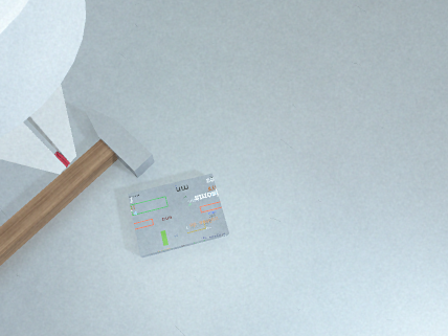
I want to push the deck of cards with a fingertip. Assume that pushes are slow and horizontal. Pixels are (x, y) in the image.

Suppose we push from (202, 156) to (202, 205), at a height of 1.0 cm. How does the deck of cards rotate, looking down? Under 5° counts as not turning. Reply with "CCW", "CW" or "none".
CW
